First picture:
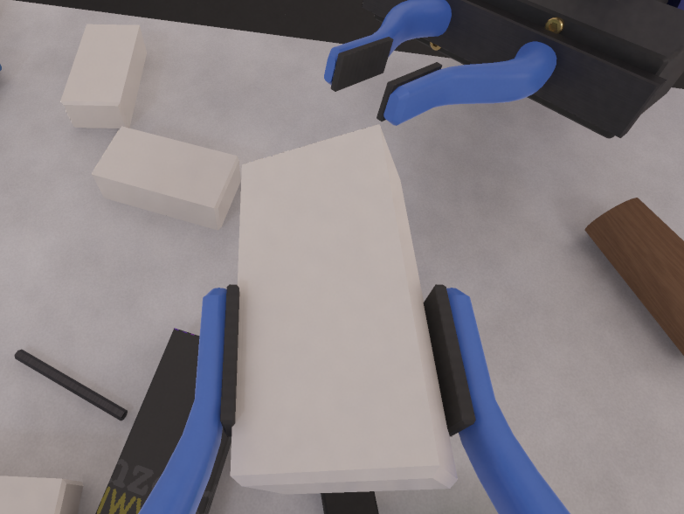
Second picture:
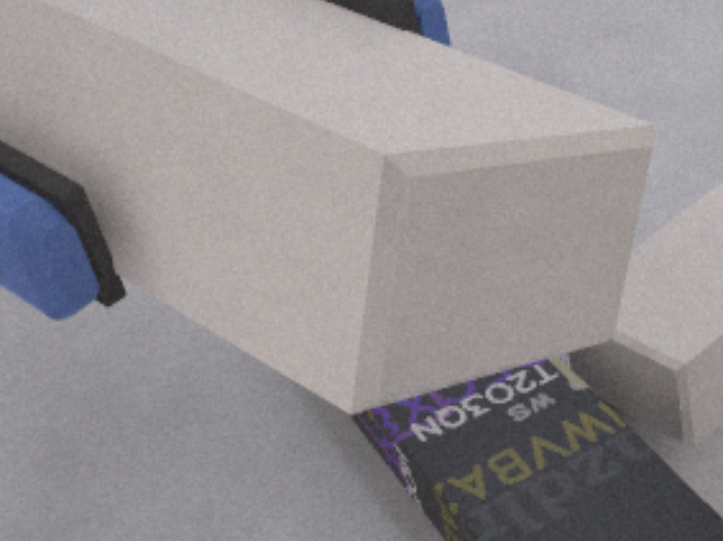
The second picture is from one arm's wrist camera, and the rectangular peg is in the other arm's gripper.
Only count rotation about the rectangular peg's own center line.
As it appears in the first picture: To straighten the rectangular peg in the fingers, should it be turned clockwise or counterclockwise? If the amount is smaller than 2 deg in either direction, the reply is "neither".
clockwise
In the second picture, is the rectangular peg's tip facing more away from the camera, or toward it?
toward
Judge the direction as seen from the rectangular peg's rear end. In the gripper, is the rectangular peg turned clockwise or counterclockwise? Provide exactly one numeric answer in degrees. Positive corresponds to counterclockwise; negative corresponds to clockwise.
24
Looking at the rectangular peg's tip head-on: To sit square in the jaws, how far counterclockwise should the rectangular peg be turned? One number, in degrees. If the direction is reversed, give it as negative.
24
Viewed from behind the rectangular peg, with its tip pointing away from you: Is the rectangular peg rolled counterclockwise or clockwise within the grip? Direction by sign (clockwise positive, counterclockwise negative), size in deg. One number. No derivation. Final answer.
-24
